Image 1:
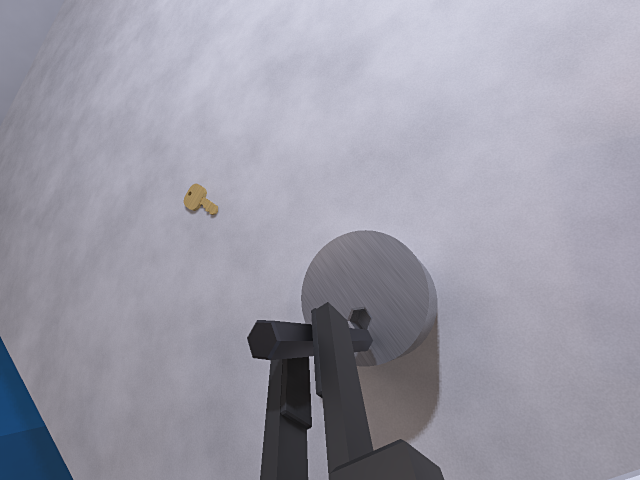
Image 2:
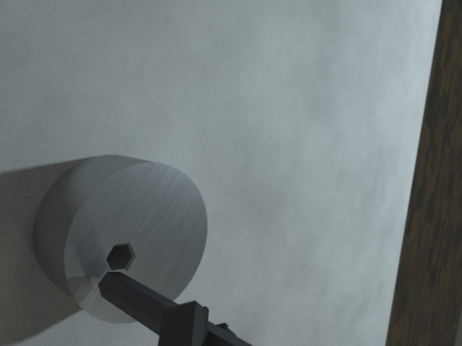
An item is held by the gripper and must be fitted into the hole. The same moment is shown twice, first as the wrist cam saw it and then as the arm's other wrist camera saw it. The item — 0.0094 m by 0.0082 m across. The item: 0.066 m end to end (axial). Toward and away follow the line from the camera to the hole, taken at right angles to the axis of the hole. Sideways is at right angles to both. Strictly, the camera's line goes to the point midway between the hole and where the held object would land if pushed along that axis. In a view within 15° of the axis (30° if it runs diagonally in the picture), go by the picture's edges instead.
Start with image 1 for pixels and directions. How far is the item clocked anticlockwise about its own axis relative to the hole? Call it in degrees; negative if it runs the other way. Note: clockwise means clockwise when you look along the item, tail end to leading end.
-9
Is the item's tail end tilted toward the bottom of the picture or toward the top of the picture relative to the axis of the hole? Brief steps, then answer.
Leading end at (362, 339)
50 mm back along its center line: (299, 339)
If it were straight, that would be at (299, 346)
The difference has a component of 7.1 px toward the top of the picture
At about 3.99 px/mm, that's 7.1 / 3.99 = 1.8 mm
Its tail end leans asin(1.8 / 50) = 2° that way, so its leading end points toward the bottom of the picture
=> up
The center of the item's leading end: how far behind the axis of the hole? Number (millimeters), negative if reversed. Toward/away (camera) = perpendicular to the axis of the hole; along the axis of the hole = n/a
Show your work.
Image 1: leading end at (362, 339), hole at (359, 319)
Image 2: leading end at (110, 283), hole at (120, 258)
Let g be the gap along the axis, d the offset away from image 1's camera, and s the offset downward in image 1
s ≈ 8.2 mm
In image 1 it looks -1.4 mm out along the axis: 0.34 g + 0.94 d - 0.08 s = -1.4
In image 2 it looks 1.5 mm out along the axis: 0.57 g - 0.69 d - 0.44 s = 1.5
Solving: g = 5.6 mm, d = -2.8 mm
=> -2.8
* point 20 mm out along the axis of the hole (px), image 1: (341, 318)
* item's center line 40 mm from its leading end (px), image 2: (189, 332)
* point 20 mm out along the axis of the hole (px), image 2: (152, 276)
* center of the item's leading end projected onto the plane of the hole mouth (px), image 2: (102, 278)
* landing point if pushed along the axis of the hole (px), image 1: (366, 339)
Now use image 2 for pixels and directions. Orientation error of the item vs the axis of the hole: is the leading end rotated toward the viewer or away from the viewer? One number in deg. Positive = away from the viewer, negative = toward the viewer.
-1
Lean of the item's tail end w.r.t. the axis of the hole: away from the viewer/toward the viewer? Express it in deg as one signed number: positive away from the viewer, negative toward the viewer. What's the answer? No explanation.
+1
